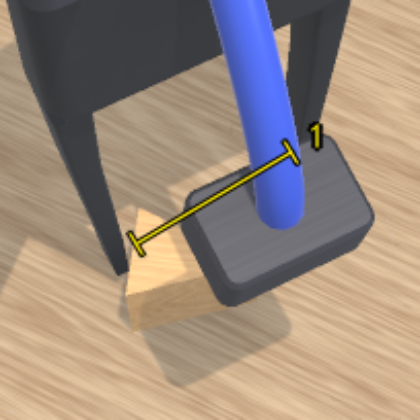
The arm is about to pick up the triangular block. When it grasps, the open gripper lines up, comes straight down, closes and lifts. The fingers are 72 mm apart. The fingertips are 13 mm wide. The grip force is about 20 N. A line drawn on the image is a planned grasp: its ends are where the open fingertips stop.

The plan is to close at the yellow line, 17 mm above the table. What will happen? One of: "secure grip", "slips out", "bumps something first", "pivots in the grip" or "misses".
bumps something first
